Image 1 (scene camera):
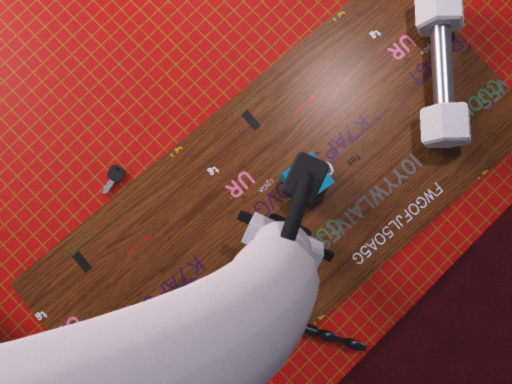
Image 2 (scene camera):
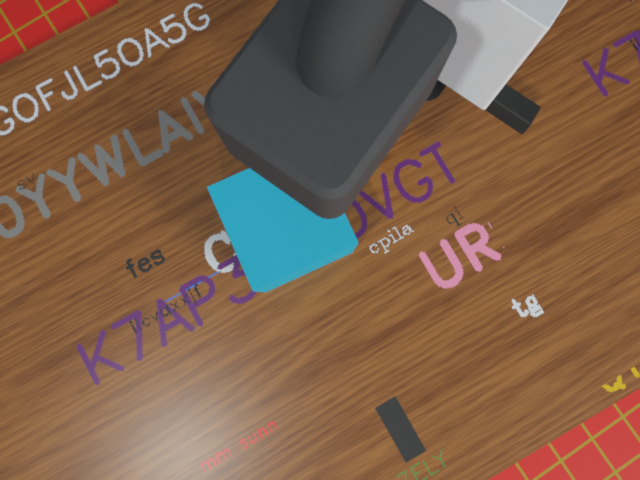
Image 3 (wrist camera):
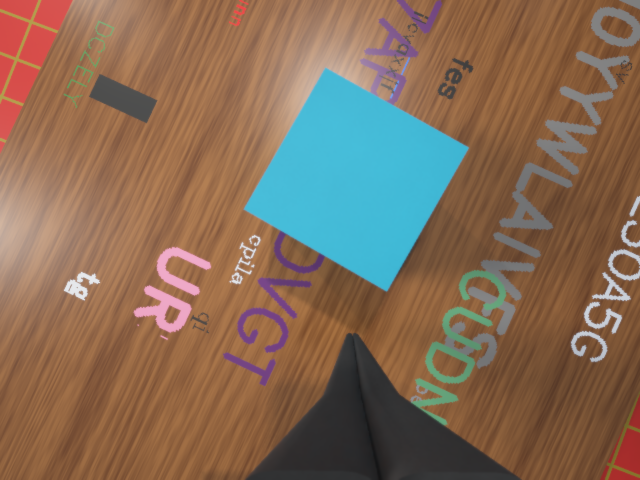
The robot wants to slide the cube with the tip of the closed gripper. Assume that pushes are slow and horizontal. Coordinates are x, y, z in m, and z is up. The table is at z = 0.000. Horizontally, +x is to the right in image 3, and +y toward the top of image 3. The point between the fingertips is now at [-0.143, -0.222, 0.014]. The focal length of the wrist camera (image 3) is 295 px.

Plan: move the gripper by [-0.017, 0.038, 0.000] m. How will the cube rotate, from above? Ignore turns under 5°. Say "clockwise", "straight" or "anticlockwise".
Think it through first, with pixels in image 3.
The push goes from [352, 336] to [304, 232].
In image 3, it goes mostly up.
The center of mass is at [349, 192]. Projected to the push's height, it's at [347, 196].
The push's line passes left of the center of mass.
Pushing up, left of the center of mass, turns it clockwise.
Answer: clockwise

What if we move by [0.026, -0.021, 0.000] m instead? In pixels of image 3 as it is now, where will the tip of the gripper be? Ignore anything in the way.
[423, 396]

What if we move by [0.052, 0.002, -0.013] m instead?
[479, 321]
